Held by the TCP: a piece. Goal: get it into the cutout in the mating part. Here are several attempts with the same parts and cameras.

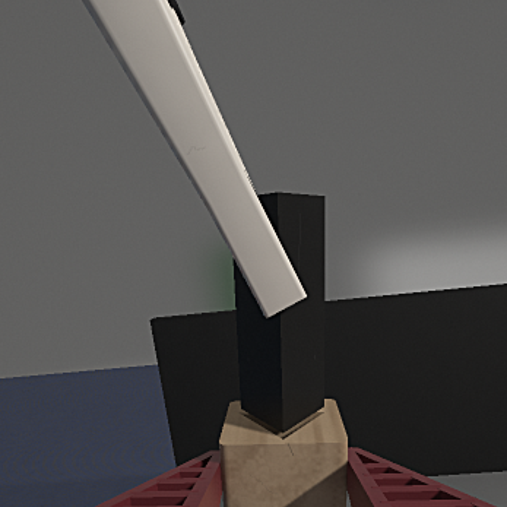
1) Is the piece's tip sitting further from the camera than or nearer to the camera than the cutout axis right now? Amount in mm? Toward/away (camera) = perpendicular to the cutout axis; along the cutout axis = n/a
0 mm

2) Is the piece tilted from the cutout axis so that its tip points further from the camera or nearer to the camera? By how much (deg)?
0 deg

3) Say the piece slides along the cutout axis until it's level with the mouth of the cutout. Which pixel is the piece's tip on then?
[282, 419]

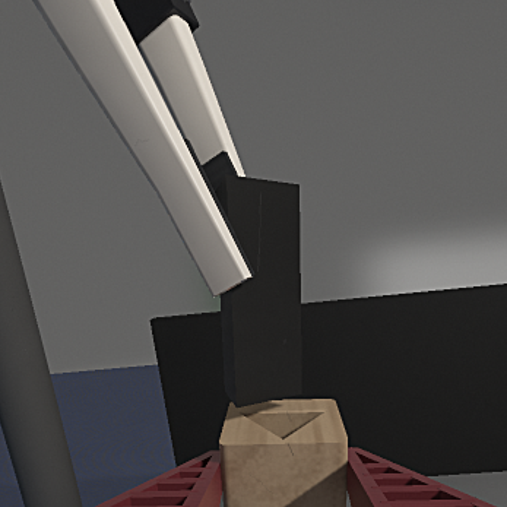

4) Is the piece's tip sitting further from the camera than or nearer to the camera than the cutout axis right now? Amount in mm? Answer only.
6 mm further

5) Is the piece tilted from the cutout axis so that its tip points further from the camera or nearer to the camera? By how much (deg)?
5 deg nearer

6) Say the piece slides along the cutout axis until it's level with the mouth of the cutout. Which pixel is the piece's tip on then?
[255, 413]

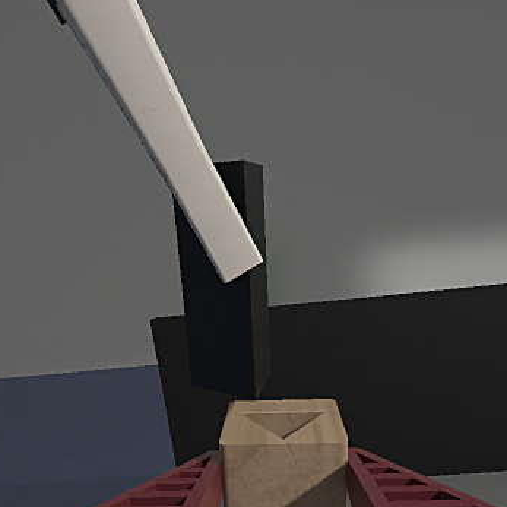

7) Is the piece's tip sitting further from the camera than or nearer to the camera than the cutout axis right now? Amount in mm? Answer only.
5 mm further

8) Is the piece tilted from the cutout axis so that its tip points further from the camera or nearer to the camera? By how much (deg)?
3 deg further

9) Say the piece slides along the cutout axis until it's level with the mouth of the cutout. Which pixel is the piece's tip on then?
[241, 415]

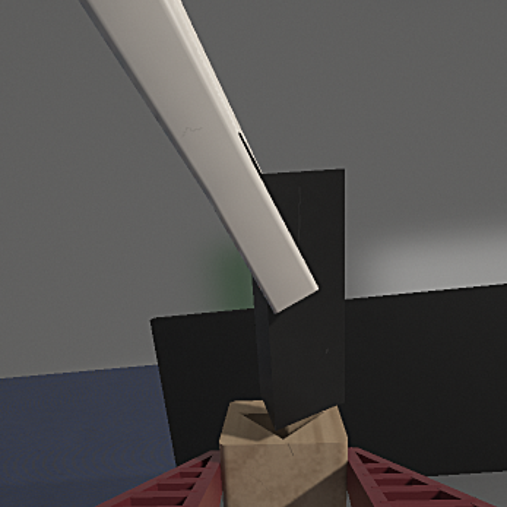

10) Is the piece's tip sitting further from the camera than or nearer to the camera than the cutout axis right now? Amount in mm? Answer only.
7 mm nearer

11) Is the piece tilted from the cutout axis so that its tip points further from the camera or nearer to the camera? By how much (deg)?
5 deg further

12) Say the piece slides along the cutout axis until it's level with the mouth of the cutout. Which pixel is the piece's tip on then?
[293, 427]

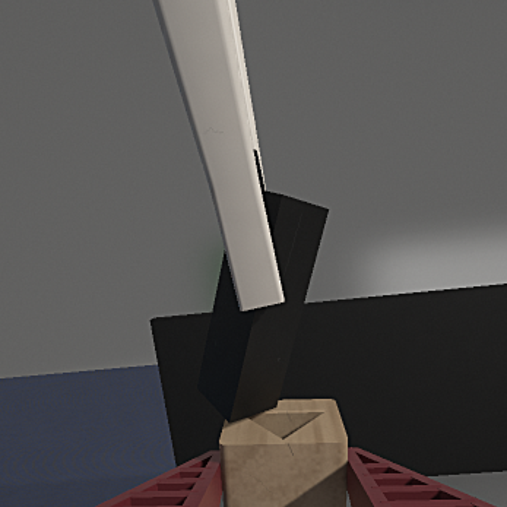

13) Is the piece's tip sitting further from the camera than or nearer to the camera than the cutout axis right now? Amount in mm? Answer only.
4 mm further

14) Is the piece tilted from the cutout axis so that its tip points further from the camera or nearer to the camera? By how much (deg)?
3 deg further

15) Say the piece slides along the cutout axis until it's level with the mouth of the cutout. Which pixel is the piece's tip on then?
[235, 416]

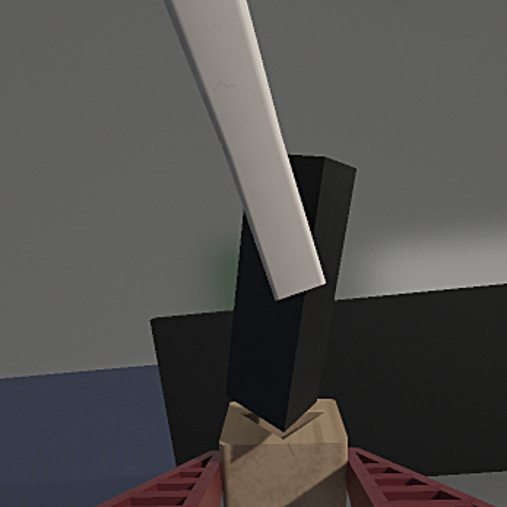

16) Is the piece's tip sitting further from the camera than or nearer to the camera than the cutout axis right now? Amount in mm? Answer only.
15 mm nearer

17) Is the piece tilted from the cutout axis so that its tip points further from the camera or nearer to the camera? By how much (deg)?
4 deg further

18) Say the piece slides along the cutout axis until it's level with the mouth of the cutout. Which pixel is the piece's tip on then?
[276, 437]

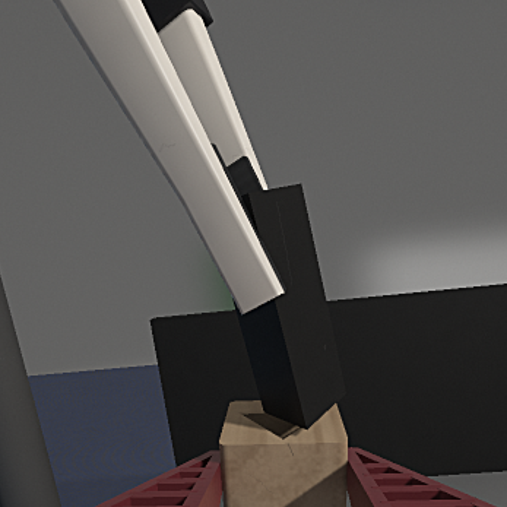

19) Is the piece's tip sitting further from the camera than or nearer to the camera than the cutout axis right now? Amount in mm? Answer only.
1 mm nearer

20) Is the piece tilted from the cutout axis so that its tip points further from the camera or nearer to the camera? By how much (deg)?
1 deg further

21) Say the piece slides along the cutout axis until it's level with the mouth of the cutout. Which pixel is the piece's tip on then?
[305, 420]
